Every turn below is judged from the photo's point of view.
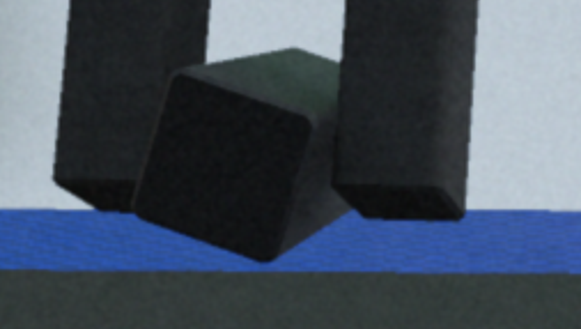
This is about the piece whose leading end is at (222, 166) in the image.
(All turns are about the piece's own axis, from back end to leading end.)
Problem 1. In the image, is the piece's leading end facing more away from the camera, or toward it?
toward
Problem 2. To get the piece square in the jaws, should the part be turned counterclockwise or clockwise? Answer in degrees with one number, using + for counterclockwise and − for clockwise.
18
